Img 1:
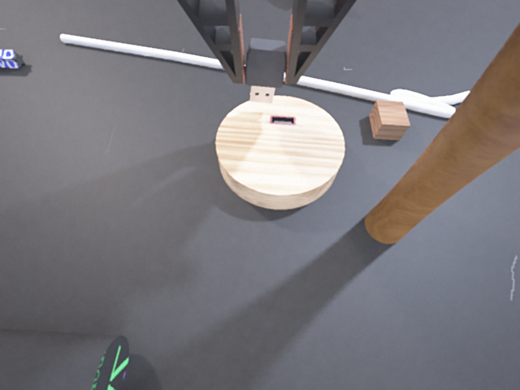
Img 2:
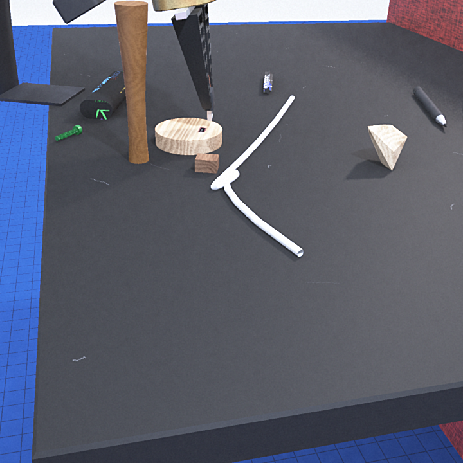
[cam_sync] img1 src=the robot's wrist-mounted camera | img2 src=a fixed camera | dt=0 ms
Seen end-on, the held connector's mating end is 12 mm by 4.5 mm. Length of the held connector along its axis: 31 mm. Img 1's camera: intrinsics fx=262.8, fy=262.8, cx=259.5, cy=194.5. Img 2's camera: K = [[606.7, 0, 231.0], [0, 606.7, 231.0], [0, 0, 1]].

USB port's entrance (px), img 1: (282, 120)
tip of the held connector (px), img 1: (261, 99)
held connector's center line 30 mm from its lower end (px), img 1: (267, 46)
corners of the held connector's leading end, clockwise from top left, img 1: (250, 95), (272, 97), (272, 103), (249, 102)
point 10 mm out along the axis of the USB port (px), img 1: (284, 105)
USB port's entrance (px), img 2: (202, 129)
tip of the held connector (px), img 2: (210, 118)
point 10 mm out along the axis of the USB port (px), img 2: (202, 120)
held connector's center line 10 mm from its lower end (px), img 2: (209, 109)
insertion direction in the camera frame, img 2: [-0.03, 0.87, 0.48]
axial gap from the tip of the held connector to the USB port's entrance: 0.008 m
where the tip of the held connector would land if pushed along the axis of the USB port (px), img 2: (210, 126)
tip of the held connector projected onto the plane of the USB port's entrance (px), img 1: (261, 111)
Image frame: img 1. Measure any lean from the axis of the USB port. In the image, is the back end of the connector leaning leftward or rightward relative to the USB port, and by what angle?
Rightward, 5°
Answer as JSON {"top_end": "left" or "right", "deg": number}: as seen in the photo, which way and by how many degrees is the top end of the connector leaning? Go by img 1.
{"top_end": "right", "deg": 5}
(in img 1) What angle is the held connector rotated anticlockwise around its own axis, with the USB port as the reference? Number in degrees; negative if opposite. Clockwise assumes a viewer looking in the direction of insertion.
3
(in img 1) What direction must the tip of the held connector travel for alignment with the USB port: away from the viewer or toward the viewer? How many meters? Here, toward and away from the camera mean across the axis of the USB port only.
toward, 0.006 m
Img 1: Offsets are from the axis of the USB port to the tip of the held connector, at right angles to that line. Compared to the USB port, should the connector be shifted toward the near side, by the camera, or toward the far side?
Toward the near side, 6 mm.
